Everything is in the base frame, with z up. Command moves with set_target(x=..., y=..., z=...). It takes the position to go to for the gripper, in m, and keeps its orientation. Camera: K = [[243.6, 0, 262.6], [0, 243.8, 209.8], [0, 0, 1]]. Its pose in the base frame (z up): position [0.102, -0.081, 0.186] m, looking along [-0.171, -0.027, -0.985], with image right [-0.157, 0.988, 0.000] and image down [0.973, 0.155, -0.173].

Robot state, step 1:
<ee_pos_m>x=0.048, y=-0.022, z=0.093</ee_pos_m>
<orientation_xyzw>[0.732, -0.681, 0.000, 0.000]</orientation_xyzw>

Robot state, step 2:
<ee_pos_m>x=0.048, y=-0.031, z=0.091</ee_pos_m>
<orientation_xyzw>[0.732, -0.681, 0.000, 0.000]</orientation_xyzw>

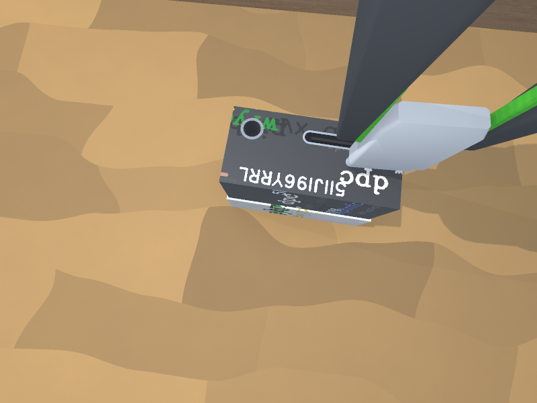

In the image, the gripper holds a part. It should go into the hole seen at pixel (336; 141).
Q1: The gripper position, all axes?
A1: x=0.048, y=-0.031, z=0.091
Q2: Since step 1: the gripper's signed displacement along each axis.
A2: x=0.000, y=-0.009, z=-0.002
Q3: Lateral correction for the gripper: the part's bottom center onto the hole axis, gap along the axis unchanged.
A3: set_target(x=0.036, y=-0.052, z=0.091)
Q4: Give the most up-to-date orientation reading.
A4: [0.732, -0.681, 0.000, 0.000]
